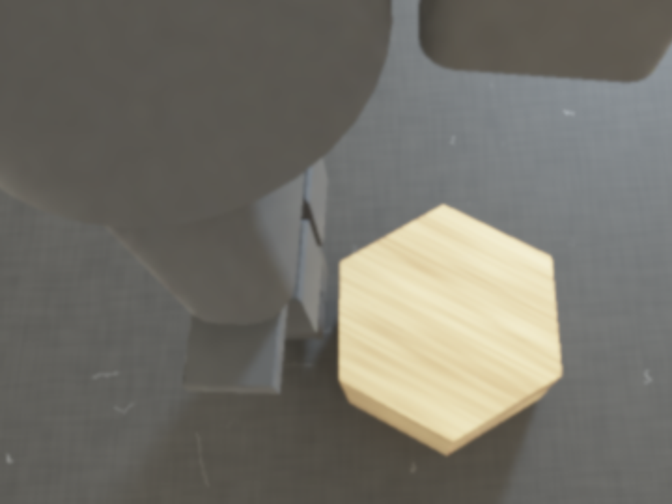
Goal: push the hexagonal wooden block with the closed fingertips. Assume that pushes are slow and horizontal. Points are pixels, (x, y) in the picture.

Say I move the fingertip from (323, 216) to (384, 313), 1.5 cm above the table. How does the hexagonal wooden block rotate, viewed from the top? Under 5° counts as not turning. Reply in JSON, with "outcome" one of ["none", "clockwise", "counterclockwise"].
{"outcome": "counterclockwise"}
